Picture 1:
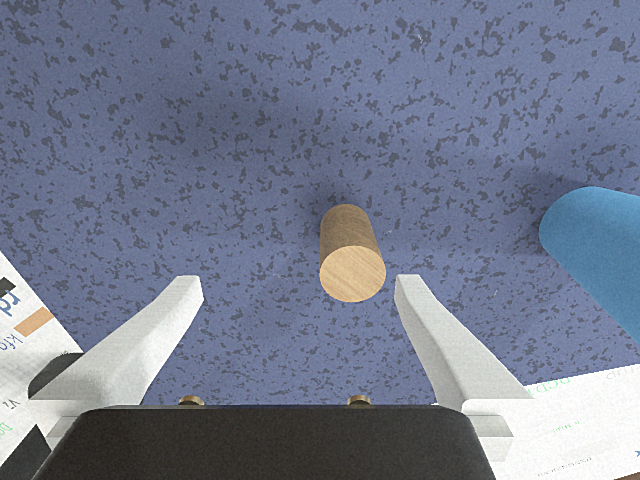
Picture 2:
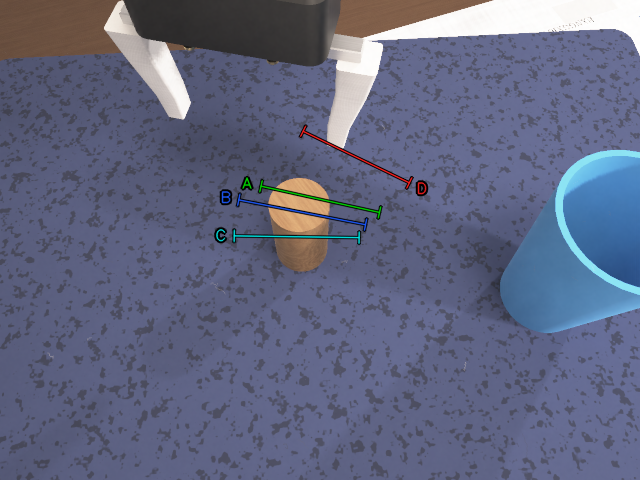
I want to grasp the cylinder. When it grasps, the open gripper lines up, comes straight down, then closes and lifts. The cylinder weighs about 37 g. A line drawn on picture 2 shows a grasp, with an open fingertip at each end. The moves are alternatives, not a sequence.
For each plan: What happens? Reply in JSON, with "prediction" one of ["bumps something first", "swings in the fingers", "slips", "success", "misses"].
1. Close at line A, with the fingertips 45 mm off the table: {"prediction": "slips"}
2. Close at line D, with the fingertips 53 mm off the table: {"prediction": "misses"}
